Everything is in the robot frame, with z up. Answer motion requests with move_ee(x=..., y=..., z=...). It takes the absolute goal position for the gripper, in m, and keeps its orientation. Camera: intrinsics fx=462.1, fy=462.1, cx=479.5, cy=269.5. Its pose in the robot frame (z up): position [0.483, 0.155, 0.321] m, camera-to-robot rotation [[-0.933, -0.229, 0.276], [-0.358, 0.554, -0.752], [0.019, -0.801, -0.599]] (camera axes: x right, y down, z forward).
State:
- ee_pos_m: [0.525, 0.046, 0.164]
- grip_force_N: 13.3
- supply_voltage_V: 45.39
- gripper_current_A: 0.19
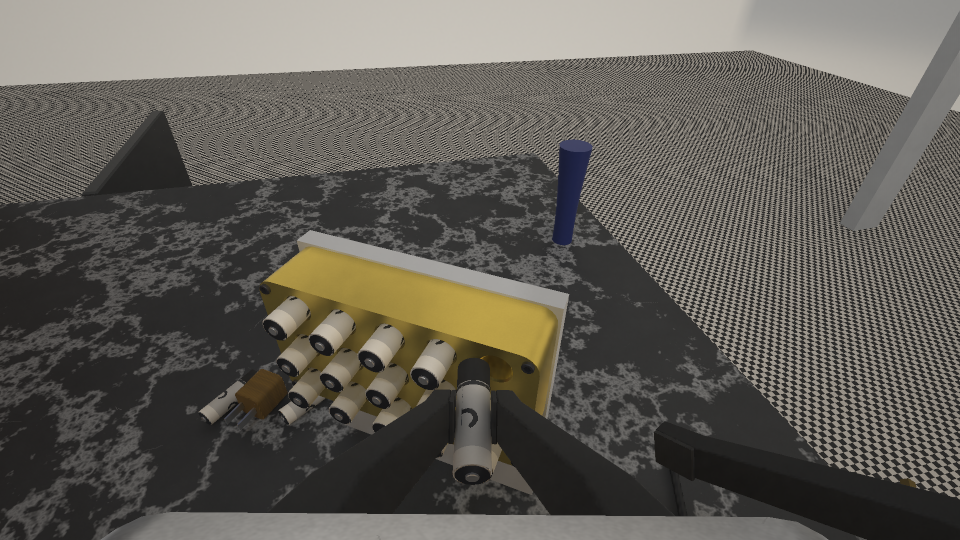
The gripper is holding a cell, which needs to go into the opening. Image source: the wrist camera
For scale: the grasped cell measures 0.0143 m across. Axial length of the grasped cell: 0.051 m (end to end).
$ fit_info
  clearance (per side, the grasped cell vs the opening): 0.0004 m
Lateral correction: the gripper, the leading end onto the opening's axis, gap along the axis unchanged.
move_ee(x=0.517, y=0.046, z=0.161)
